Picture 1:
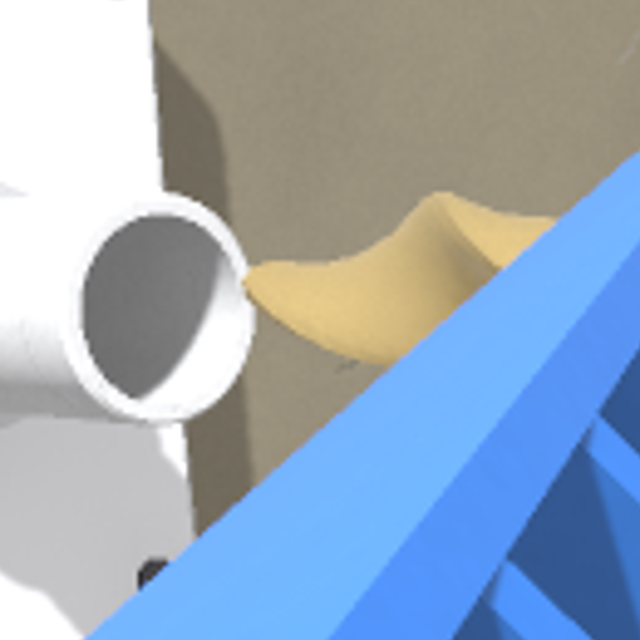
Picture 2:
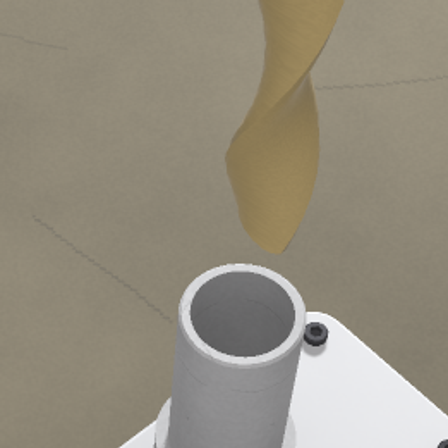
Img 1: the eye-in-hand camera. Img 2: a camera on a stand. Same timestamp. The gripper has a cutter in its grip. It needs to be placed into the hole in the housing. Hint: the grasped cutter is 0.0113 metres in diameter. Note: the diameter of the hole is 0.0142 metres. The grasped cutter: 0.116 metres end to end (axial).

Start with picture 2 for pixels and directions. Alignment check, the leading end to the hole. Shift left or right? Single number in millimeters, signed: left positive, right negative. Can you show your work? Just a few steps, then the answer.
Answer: Leading end at [262, 223], hole at [242, 313]
Gap along the axis ≈ 18.5 mm
Pushed straight in, it lands at [249, 314]
Its miss has a component of 6.7 px right
Scale that way ≈ 7.43 px/mm
Offset = 6.7 / 7.43 = 0.9 mm
So: 0.9

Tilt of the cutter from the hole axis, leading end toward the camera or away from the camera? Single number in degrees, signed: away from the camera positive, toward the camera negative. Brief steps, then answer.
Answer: Leading end at [262, 223]
20 mm back along its center line: [281, 92]
If it were straight, that would be at [279, 108]
The difference has a component of 17.3 px away from the camera
At about 6.62 px/mm, that's 17.3 / 6.62 = 2.6 mm
Its tail end leans asin(2.6 / 20) = 7° that way, so its leading end points toward the camera
So: -7

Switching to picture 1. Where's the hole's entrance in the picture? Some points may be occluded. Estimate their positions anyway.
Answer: [162, 309]

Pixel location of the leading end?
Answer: [312, 302]

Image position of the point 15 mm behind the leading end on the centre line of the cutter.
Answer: [428, 282]

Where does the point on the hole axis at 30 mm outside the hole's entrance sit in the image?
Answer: [406, 314]

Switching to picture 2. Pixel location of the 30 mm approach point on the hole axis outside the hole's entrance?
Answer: [264, 159]

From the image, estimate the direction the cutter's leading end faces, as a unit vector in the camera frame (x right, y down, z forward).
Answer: [-0.01, 0.55, 0.83]

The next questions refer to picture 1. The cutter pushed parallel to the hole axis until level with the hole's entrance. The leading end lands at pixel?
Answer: [169, 300]
